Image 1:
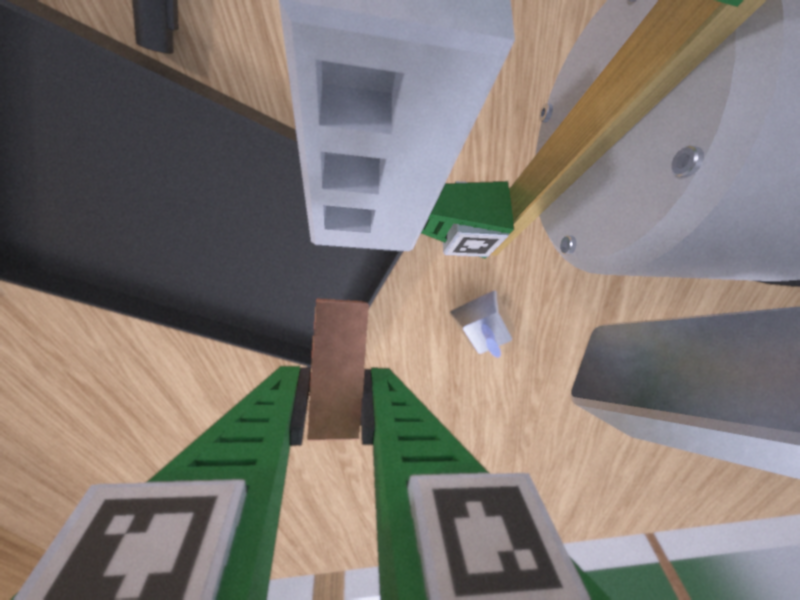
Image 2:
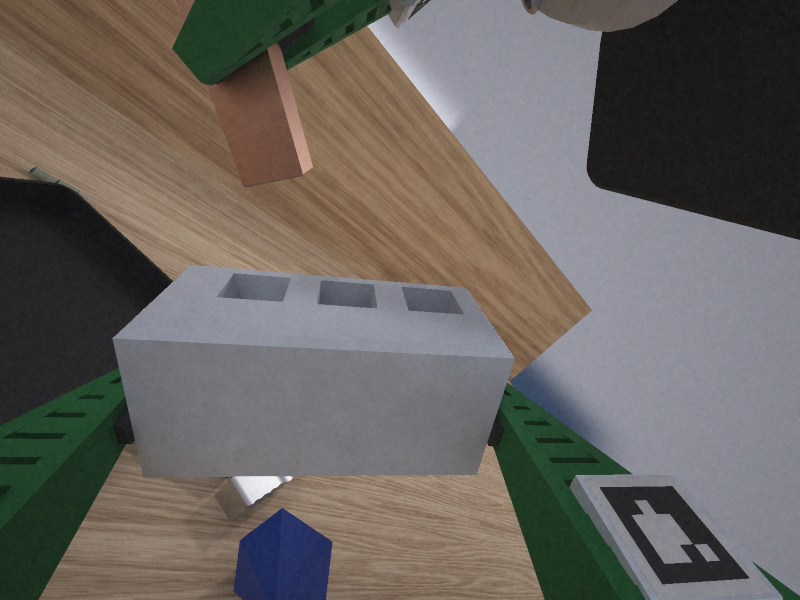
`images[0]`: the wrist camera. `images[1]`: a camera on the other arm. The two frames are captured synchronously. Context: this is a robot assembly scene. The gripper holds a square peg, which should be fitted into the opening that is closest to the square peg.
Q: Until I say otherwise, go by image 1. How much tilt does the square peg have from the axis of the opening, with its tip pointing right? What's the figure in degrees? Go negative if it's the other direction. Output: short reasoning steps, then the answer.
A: Tip at (341, 301)
20 mm back along its center line: (334, 398)
If it were straight, that would be at (336, 403)
The difference has a component of 2.4 px left
At about 5.19 px/mm, that's 2.4 / 5.19 = 0.5 mm
Its rear end leans asin(0.5 / 20) = 1° that way, so its tip points right
Answer: 1
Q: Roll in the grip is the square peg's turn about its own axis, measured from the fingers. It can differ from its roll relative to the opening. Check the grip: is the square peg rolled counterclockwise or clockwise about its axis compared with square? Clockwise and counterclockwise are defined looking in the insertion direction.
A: Clockwise
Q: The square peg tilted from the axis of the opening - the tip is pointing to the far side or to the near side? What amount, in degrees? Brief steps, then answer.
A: If it were straight, the square peg would be seen about 74° from end-on
It's seen about 92° from end-on
Its rear end leans 92 - 74 = 18° to the far side, so its tip points to the near side
Answer: Near side, 18°
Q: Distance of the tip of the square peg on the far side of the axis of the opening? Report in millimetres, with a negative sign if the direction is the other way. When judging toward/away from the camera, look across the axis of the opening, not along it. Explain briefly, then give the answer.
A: Image 1: tip at (341, 301), opening at (348, 220)
Image 2: tip at (280, 177), opening at (257, 286)
Let g be the gap along the axis, d the offset away from image 1's camera, and s the offset to the right in image 1
s ≈ -0.7 mm
In image 1 it looks 16.1 mm out along the axis: 0.88 g + 0.48 d = 16.1
In image 2 it looks 4.3 mm across the axis (right is positive): -0.98 d - 0.21 s = 4.3
Solving: g = 20.6 mm, d = -4.2 mm
Answer: -4.2
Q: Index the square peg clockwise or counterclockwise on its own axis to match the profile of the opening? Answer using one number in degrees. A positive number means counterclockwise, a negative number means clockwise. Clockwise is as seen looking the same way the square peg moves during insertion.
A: 4
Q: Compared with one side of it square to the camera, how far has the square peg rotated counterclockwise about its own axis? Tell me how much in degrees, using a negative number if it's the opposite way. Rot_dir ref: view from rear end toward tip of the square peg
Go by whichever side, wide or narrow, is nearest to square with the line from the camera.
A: -4
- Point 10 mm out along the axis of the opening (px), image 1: (346, 260)
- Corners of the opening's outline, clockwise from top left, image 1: (323, 205), (375, 209), (370, 233), (324, 229)
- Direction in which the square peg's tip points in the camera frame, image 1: [0.08, -1.00, -0.02]
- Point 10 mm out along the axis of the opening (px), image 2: (255, 236)
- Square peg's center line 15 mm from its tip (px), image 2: (249, 78)
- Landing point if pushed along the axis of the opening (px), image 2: (280, 286)
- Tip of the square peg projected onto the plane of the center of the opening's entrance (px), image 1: (345, 210)
